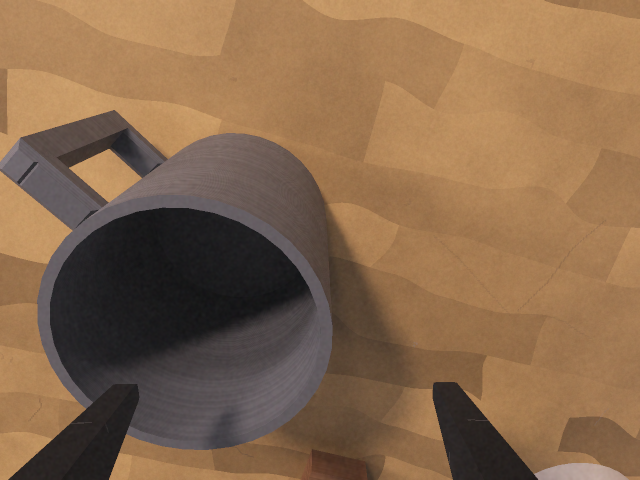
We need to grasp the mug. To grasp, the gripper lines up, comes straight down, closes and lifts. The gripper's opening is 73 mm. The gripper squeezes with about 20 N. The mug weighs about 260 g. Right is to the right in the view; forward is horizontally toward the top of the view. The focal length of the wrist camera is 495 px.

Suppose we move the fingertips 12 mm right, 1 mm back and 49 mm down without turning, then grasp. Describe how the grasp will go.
It's held firmly, and lifts cleanly.

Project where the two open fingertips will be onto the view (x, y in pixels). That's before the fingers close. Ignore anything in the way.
(224, 301) and (437, 299)

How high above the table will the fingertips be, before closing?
75 mm

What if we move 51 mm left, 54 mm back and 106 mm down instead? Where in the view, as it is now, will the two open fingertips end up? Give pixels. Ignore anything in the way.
(121, 342) and (271, 341)

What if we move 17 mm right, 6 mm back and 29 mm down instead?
(227, 344) and (464, 343)
